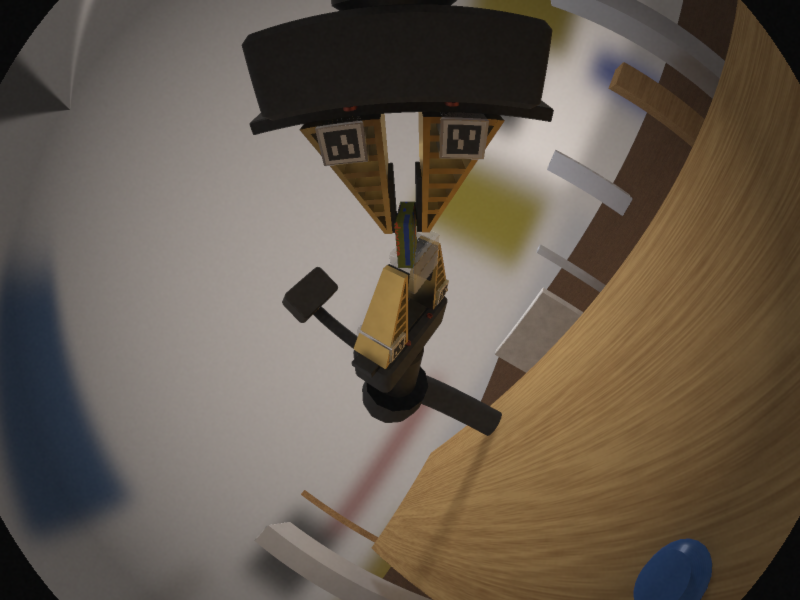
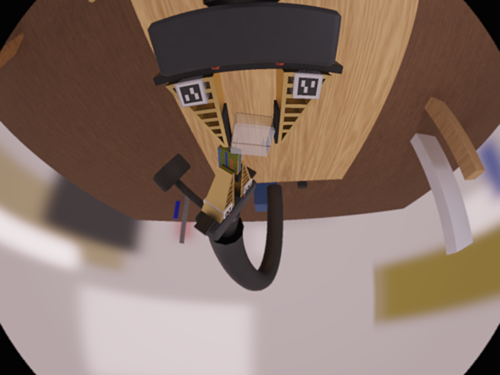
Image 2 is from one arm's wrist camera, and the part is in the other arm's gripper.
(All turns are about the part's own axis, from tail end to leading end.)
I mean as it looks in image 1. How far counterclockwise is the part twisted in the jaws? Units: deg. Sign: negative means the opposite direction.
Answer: -7

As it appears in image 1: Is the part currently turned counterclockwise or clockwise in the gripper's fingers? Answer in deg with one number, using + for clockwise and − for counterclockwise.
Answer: +7

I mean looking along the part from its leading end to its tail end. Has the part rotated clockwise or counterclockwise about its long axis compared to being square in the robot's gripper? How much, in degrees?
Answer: Counterclockwise, 7°

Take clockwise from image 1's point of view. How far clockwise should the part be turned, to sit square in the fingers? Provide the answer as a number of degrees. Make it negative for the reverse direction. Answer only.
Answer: -7

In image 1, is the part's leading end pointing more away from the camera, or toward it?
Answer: Away
